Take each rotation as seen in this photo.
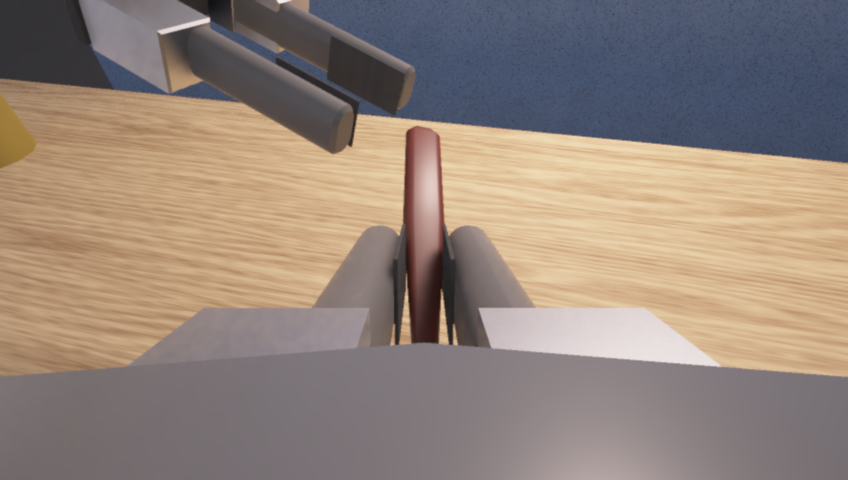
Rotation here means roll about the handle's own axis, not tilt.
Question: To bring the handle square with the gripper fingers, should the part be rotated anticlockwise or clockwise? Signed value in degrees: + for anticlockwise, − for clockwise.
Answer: 15
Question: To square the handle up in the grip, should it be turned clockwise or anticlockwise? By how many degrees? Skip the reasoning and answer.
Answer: Anticlockwise, 15°
